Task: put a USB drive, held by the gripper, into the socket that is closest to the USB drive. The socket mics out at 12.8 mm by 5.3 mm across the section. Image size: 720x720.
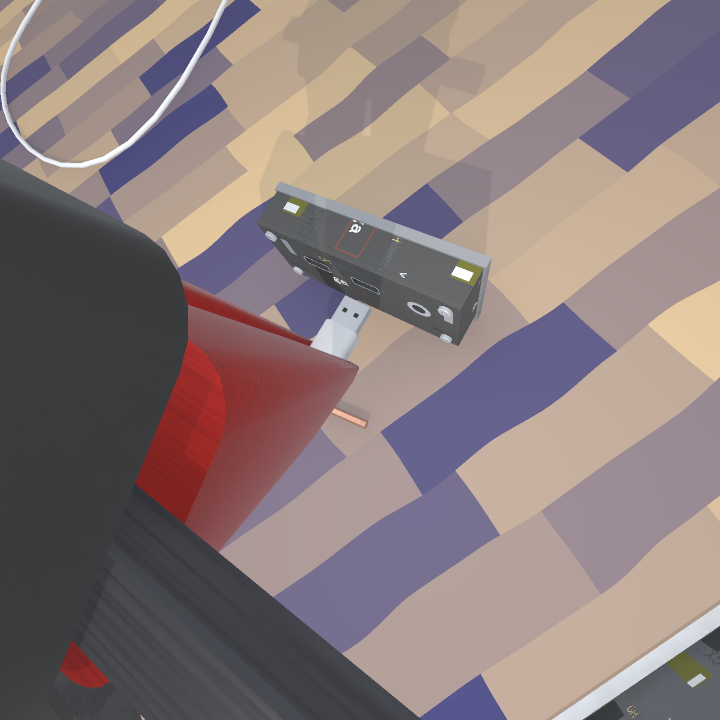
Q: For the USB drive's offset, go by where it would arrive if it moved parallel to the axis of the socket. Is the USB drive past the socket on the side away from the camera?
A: No
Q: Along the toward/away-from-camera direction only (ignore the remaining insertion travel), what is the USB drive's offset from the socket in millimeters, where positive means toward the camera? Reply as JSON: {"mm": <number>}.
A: {"mm": 2.5}
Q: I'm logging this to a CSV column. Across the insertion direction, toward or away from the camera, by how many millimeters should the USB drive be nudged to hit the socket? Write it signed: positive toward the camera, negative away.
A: -2.5
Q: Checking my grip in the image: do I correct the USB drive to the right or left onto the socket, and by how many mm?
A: Left, 1.3 mm
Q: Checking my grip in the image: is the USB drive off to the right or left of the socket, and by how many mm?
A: Right, 1.3 mm
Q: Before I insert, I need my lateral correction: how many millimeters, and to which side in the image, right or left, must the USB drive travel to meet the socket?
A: 1.3 mm, left
